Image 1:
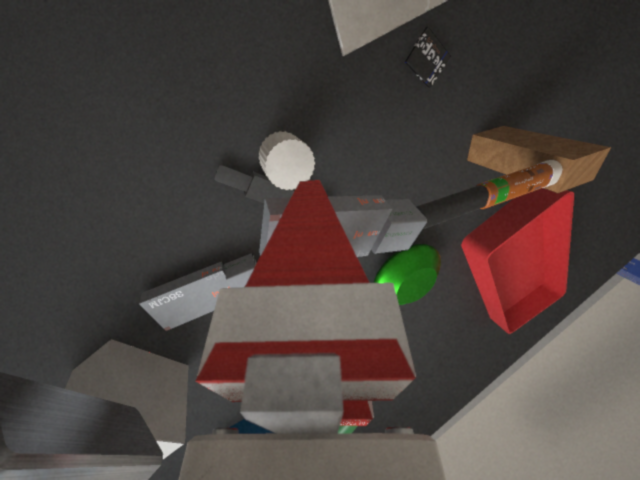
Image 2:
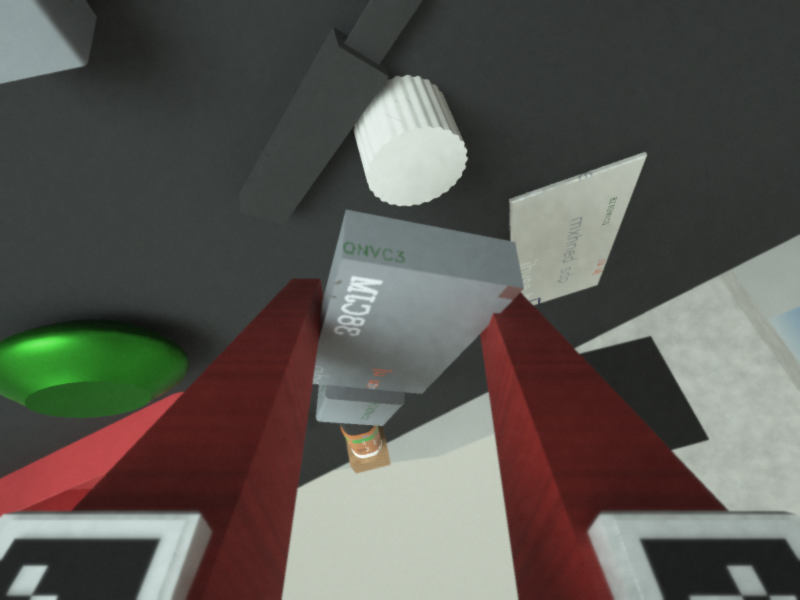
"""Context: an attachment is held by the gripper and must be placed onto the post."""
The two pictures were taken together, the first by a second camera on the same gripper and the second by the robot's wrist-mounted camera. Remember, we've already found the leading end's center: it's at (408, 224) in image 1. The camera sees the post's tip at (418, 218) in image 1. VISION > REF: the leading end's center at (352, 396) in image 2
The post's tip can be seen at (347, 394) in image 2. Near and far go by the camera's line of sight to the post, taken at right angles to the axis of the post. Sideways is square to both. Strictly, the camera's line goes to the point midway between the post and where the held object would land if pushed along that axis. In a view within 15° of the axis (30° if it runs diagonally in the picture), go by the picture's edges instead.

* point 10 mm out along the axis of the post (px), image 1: (401, 224)
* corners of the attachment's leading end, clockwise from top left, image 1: (408, 198), (428, 220), (408, 250), (391, 227)
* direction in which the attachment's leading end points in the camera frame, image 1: [0.93, -0.08, 0.36]
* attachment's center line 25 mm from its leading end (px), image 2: (371, 362)
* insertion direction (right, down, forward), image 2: [0.00, 0.48, 0.88]
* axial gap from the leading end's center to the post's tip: 9.0 mm
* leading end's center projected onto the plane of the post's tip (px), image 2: (355, 404)
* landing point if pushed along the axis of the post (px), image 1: (424, 218)
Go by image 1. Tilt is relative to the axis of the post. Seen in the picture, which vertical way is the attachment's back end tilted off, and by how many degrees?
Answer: Up, 12°
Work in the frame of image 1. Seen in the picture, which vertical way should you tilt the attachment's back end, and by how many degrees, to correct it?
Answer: Down, 12°
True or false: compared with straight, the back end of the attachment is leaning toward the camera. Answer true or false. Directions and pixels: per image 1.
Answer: true
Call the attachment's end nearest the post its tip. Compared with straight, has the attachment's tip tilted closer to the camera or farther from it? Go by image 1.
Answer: Farther from the camera.
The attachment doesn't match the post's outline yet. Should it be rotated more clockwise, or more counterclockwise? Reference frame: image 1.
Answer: It should be rotated more counterclockwise.
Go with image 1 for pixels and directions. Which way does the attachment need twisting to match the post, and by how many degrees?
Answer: Counterclockwise, 13°
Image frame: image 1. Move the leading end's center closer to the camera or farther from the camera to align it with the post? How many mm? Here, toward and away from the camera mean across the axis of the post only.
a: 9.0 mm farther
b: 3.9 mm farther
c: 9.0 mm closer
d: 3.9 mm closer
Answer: b
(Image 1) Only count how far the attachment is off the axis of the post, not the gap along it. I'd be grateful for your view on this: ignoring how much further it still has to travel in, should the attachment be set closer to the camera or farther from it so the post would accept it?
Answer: farther
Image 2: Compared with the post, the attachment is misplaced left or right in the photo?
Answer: Right
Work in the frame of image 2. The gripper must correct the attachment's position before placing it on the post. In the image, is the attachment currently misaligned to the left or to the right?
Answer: To the right
